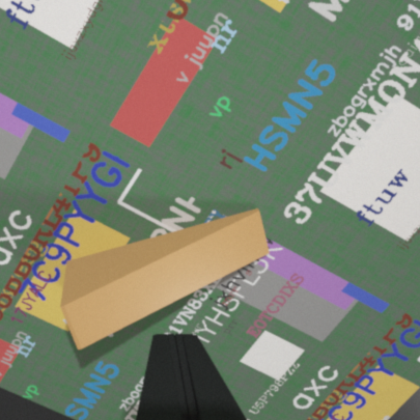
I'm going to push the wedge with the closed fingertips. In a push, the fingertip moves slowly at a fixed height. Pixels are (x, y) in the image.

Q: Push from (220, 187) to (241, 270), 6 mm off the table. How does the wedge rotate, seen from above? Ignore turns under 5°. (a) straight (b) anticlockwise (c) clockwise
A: c
